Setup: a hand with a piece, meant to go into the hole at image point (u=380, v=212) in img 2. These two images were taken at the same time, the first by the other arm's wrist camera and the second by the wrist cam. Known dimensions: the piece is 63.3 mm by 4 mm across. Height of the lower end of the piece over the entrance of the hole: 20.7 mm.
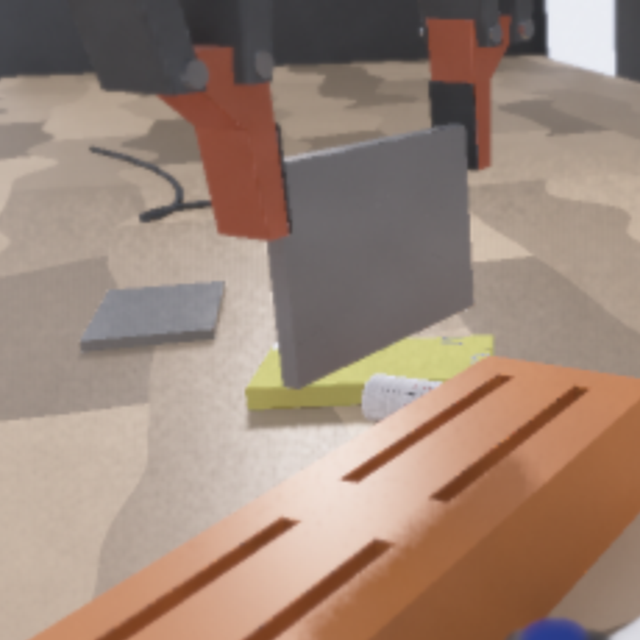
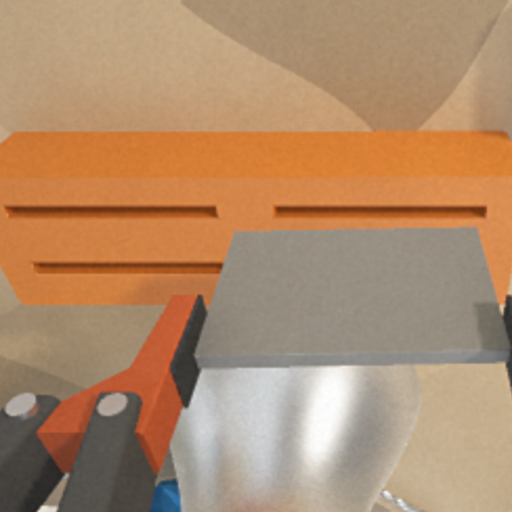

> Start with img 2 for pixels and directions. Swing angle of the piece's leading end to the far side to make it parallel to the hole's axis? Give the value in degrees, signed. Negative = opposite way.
0.0
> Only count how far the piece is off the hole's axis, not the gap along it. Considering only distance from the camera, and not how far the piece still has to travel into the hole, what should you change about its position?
Move it farther from the camera
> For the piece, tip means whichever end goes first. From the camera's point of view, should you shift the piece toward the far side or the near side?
The far side
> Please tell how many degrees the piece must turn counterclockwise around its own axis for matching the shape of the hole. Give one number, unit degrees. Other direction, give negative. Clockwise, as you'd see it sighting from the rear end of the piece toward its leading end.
0.0
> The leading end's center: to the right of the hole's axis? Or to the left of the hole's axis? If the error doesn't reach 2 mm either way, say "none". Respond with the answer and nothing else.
left
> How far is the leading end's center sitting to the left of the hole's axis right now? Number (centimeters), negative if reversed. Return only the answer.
0.63
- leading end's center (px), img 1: (389, 342)
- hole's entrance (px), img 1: (436, 422)
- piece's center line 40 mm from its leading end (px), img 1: (375, 160)
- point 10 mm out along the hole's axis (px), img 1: (432, 381)
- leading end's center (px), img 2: (356, 234)
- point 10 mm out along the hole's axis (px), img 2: (379, 231)
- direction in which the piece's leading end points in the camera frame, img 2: [-0.02, -0.62, 0.79]
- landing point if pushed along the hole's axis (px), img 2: (359, 194)
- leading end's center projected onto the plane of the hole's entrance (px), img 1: (397, 428)
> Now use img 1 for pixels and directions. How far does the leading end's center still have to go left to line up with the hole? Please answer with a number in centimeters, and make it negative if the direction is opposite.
-0.87
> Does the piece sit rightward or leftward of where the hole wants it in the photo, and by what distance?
Leftward, 8.7 mm
